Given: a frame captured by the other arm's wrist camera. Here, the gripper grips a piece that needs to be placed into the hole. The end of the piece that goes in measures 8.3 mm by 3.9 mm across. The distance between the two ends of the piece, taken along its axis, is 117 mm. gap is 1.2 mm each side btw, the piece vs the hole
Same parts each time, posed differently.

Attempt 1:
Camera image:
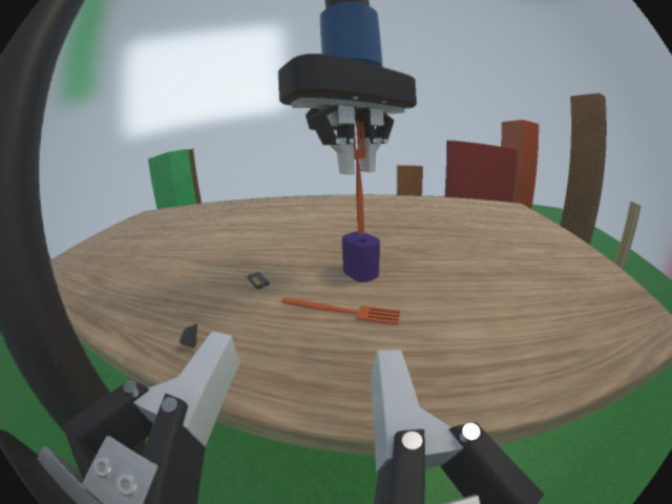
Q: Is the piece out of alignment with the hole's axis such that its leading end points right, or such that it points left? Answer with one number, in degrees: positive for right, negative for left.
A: 1
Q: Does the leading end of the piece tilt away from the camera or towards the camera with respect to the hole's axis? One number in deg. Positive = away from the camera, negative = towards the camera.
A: 0

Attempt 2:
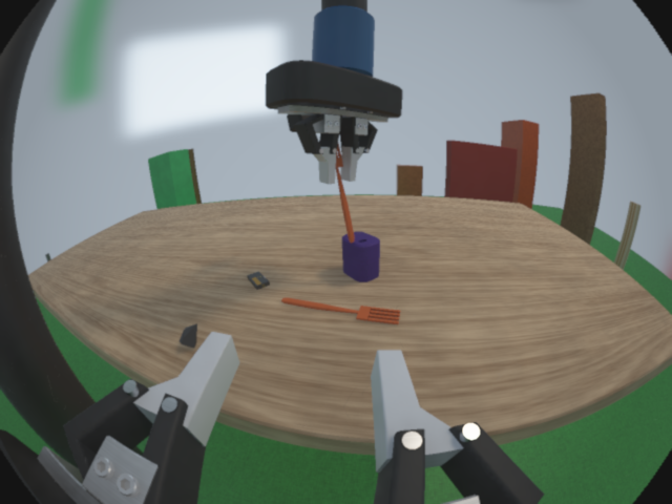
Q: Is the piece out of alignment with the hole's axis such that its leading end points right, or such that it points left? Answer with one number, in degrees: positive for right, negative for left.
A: 9
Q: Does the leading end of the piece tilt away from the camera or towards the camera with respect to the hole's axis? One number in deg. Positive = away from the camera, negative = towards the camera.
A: -4

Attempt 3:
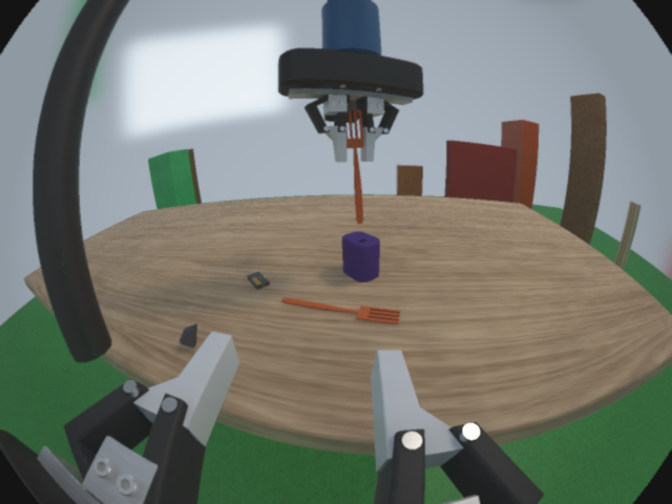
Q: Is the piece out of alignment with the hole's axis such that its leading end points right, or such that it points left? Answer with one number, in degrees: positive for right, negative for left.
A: 2
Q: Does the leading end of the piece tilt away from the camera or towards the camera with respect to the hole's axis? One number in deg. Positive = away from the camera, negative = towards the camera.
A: 2

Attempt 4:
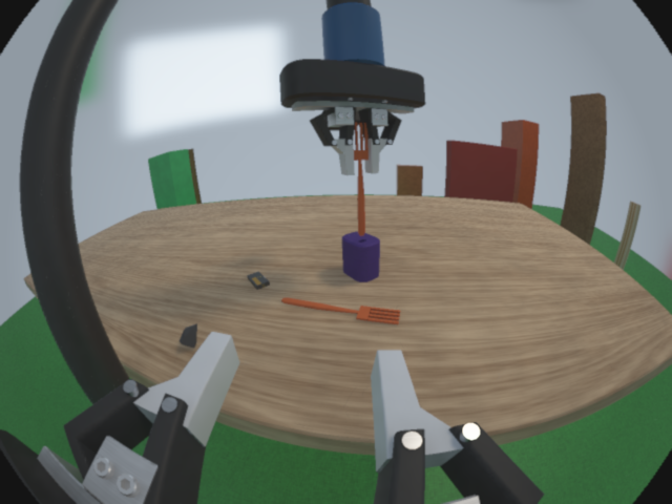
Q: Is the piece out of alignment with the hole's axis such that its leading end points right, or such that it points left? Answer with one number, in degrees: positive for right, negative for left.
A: 0
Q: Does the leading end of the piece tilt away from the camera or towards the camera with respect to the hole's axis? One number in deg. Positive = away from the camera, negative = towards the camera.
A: 0

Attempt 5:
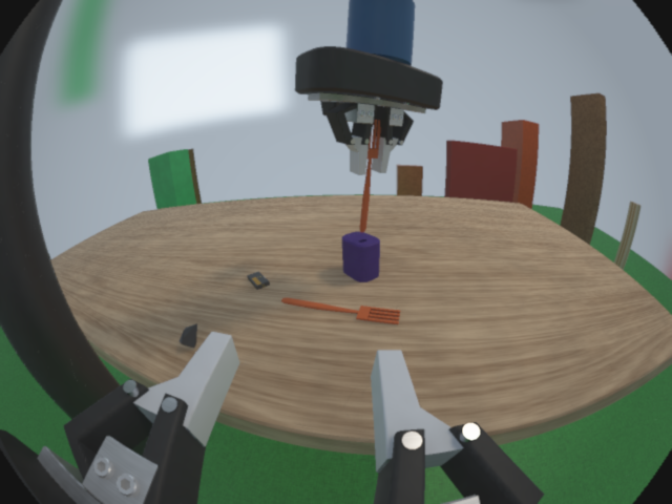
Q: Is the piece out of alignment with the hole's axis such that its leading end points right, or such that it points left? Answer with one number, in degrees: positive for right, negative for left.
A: -6
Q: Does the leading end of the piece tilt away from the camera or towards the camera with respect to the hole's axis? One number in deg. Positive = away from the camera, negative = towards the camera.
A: 7

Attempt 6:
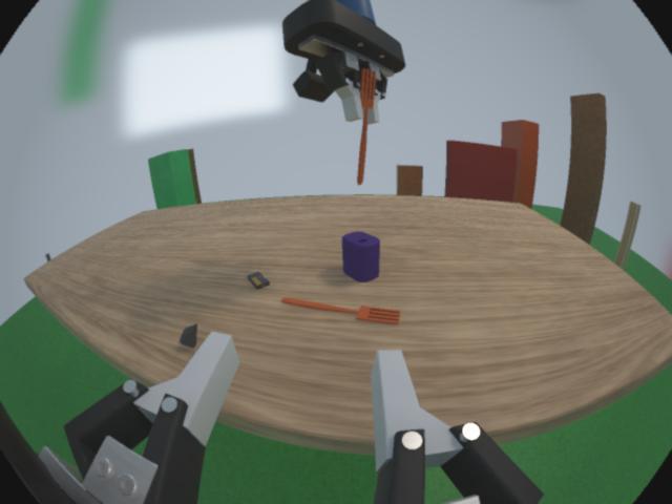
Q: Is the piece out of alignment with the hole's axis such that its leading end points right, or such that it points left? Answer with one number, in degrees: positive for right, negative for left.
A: -7
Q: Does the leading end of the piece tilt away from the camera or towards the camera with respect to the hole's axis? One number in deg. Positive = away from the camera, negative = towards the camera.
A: 11

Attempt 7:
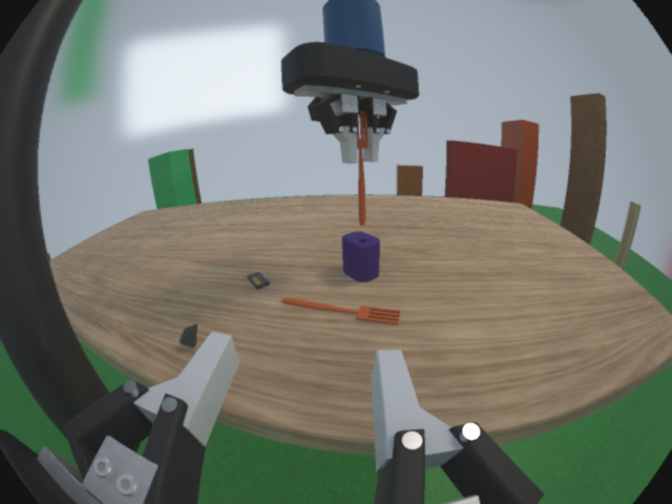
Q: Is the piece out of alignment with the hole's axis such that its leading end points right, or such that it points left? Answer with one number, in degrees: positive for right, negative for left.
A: 0
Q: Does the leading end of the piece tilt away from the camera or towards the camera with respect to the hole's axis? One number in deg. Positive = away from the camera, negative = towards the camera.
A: 0

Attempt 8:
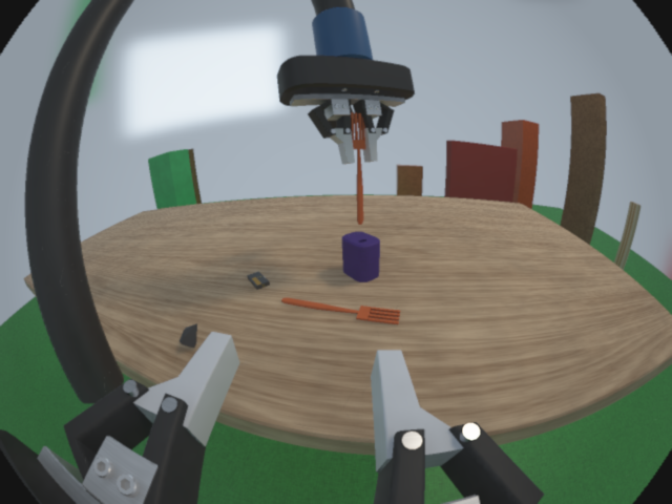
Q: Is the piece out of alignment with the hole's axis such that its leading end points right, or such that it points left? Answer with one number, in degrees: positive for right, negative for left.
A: 0
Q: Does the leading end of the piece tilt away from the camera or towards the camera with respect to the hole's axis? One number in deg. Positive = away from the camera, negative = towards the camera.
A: -2
